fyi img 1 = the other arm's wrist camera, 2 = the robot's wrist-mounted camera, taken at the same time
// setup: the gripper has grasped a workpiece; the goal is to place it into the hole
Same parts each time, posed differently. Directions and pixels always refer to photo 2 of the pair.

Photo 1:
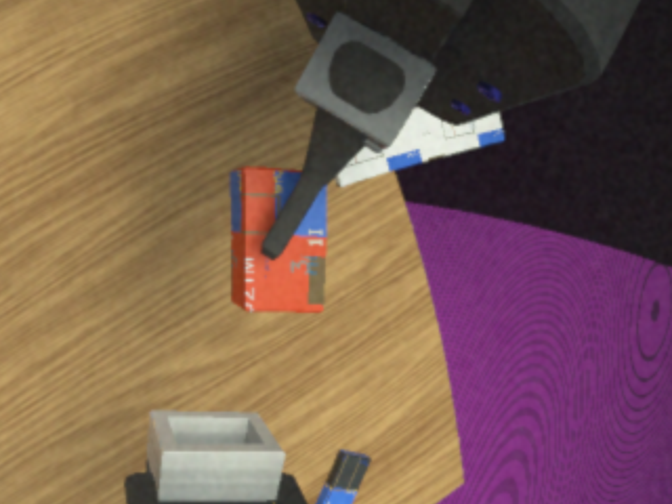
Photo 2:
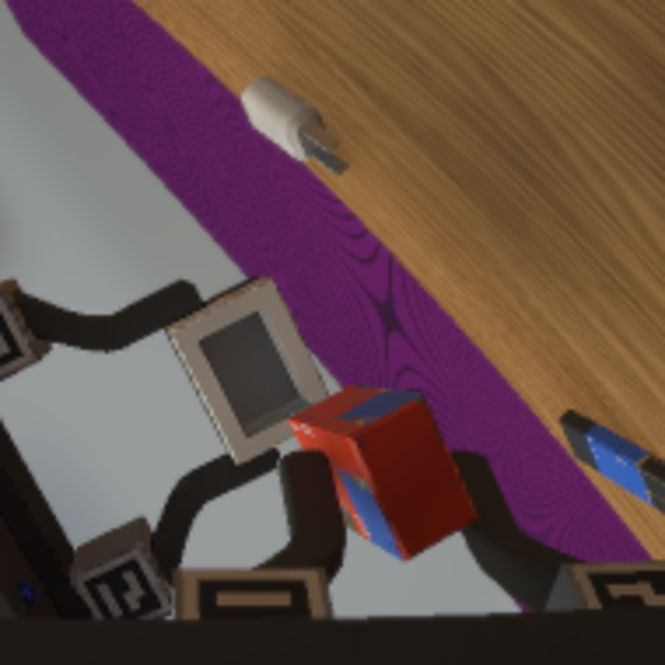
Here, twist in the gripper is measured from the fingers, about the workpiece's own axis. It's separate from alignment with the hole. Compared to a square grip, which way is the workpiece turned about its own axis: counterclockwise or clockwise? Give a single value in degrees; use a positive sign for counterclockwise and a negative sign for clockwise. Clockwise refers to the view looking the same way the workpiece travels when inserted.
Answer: 28
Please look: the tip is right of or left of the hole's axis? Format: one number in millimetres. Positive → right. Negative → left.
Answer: 9.8
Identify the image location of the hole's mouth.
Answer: (255,373)
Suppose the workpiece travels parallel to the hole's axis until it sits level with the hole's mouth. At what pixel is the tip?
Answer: (305,422)
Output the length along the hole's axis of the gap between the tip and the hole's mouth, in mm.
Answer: 29.3

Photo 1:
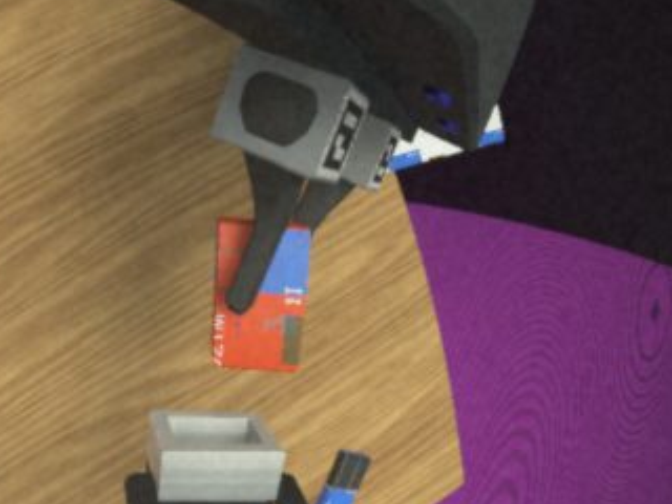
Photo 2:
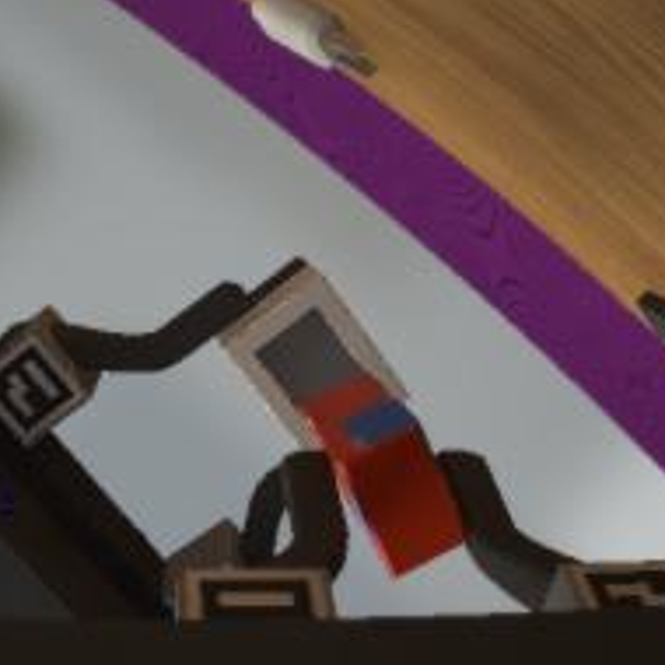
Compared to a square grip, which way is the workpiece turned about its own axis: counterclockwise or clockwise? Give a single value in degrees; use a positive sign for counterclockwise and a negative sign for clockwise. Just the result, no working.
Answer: 28
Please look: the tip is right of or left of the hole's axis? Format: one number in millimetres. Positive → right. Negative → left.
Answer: 3.2
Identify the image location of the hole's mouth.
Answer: (319,374)
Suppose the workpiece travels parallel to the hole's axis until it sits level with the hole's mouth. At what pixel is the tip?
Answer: (335,407)
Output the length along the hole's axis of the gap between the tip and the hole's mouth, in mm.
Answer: 17.7
